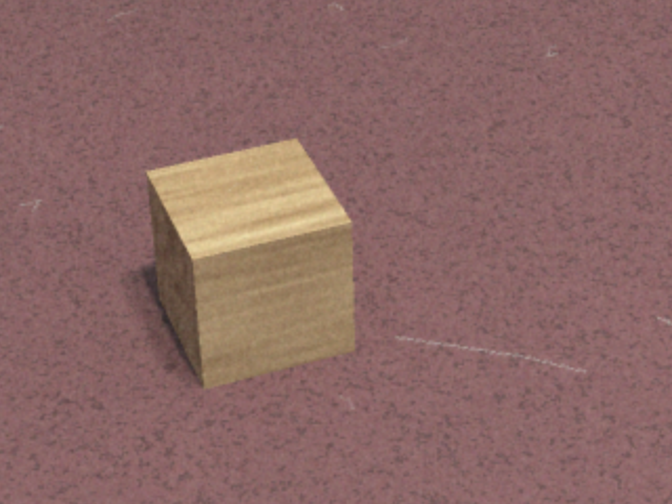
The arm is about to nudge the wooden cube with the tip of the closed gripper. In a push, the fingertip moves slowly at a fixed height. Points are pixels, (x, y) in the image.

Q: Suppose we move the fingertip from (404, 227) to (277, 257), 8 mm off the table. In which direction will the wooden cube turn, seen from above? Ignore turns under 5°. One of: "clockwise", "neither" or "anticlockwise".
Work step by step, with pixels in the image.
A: In the image, it goes mostly left.
The center of mass is at (251, 261). Projected to the push's height, it's at (252, 287).
The push's line passes above the center of mass.
Pushing left, above the center of mass, turns it counterclockwise.
Answer: anticlockwise
